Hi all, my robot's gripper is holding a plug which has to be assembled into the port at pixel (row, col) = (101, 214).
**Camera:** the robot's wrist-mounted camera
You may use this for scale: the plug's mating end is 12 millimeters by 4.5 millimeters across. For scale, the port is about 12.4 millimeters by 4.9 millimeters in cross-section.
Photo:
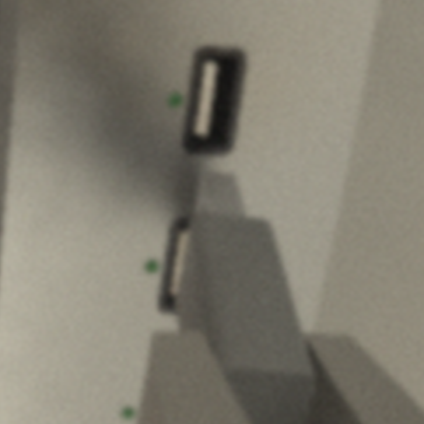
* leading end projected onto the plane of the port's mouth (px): [201, 196]
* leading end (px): [211, 212]
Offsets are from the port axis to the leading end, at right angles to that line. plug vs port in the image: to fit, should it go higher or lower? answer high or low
high
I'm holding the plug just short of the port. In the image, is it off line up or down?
down
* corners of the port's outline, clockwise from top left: [202, 54], [239, 56], [225, 147], [189, 145]
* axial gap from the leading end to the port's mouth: 4.8 mm
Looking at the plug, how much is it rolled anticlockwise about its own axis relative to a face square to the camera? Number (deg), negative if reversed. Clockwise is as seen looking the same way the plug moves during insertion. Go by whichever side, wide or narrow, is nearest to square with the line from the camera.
-21
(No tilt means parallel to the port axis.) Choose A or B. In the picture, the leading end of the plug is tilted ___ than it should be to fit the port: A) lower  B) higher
B
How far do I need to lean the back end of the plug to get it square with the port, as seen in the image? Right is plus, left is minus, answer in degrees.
8°
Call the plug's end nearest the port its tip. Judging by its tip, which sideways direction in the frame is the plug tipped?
Right
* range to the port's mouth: 15.8 cm
